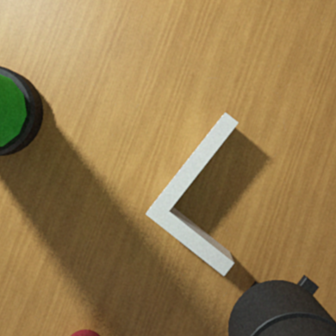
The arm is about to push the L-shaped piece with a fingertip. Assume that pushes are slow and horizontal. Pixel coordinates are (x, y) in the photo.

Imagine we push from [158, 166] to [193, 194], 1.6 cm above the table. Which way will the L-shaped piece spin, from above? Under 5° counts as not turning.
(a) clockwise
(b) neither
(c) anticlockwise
b
